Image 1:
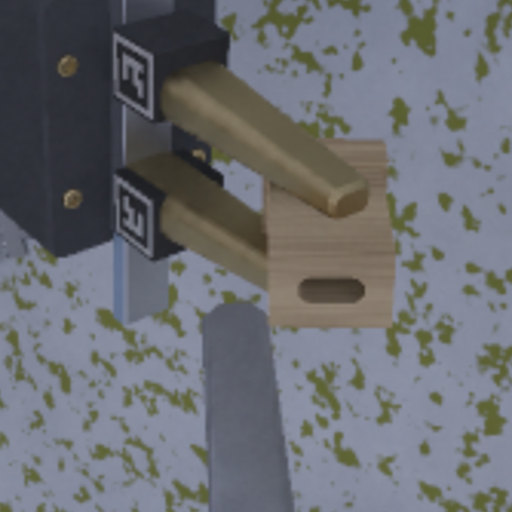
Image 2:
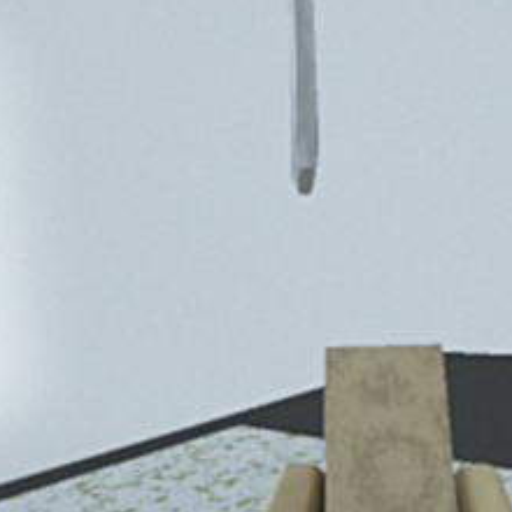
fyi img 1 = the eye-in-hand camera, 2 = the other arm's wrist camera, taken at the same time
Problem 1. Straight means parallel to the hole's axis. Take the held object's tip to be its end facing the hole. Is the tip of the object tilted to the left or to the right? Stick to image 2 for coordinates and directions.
The tip is tilted to the right.
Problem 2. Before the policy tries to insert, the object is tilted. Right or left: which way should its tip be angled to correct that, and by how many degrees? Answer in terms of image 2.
Left, 2 degrees
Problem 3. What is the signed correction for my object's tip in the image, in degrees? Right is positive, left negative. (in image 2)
-2°
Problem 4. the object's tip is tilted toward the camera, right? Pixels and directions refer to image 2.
yes
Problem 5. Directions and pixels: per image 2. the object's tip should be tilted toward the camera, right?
no
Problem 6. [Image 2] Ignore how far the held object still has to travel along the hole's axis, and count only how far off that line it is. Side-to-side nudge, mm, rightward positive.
10.1 mm
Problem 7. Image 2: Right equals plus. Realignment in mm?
10.1 mm
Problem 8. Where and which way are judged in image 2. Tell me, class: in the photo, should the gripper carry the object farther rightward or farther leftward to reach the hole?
It should carry it farther rightward.
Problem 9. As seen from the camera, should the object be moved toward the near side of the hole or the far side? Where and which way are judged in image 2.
far
